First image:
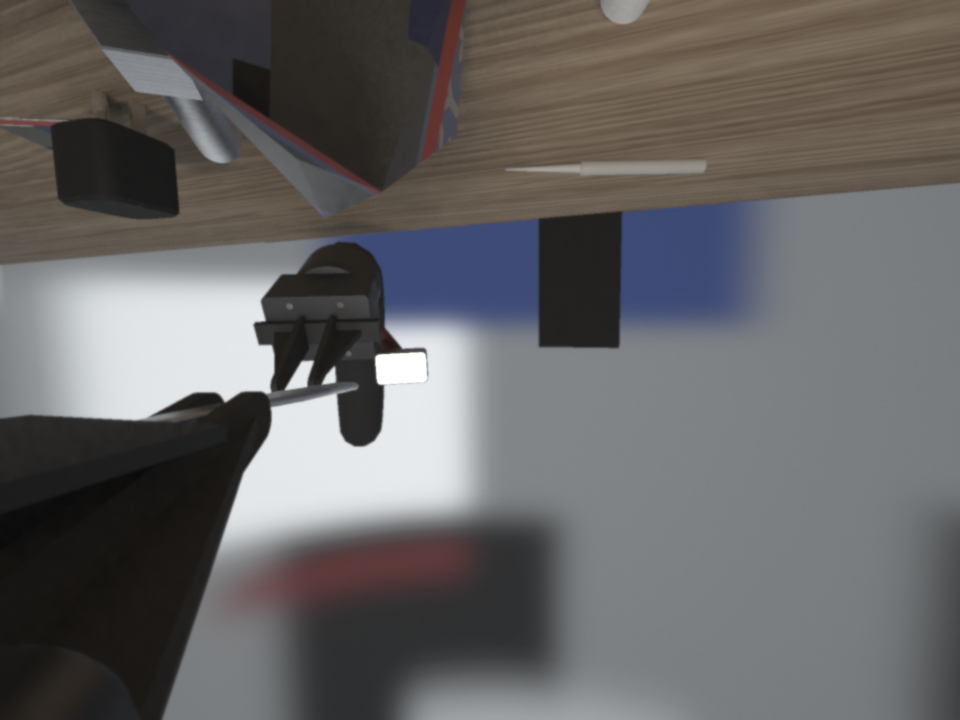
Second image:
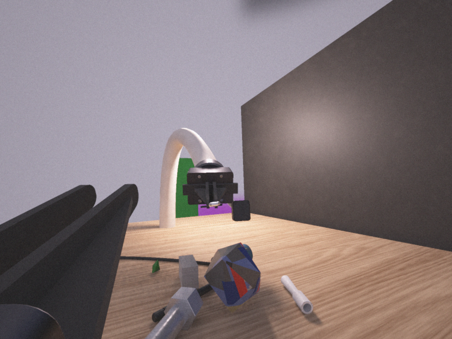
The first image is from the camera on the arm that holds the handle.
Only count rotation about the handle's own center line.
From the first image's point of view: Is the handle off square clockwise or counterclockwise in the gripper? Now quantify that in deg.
Clockwise, 4°
